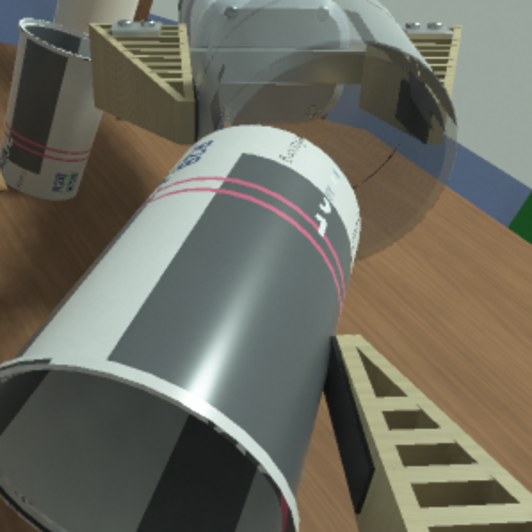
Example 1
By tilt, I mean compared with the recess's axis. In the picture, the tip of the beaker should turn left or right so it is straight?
left

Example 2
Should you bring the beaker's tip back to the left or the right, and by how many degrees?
The left, 21°

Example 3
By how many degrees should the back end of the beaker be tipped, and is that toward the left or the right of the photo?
21°, toward the right.

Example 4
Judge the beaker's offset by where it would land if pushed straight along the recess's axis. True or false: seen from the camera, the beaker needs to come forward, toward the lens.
False

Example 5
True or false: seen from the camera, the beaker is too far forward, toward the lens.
True

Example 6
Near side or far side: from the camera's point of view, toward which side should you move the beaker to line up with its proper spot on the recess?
Far side

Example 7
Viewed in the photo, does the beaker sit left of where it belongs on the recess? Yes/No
Yes

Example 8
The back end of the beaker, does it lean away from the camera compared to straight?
No

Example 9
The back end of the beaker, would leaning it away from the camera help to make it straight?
Yes
